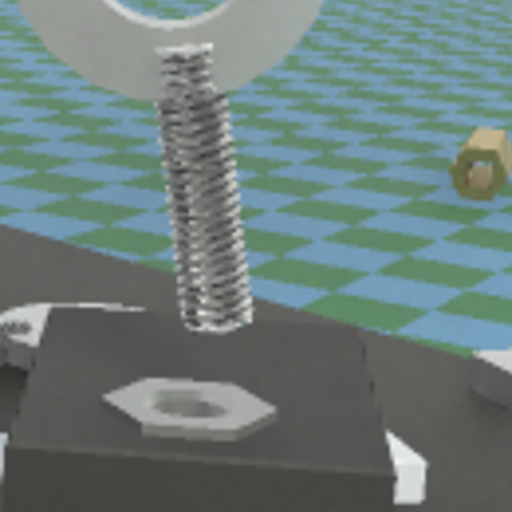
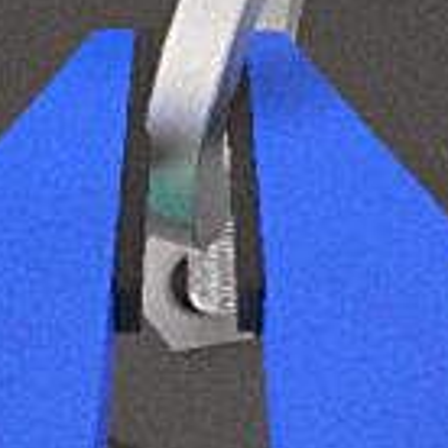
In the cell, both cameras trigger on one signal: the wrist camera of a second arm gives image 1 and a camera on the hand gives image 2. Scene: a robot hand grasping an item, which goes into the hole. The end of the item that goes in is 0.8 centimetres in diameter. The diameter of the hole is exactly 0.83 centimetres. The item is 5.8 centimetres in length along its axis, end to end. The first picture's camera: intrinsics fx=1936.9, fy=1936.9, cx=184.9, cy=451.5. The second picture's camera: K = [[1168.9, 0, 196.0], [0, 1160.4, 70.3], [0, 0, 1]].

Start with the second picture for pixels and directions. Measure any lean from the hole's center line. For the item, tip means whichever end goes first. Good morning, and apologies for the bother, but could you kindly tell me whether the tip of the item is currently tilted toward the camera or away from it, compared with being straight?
Toward

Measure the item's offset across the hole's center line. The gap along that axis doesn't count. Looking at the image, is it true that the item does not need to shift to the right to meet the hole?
Yes

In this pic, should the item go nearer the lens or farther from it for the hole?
Farther
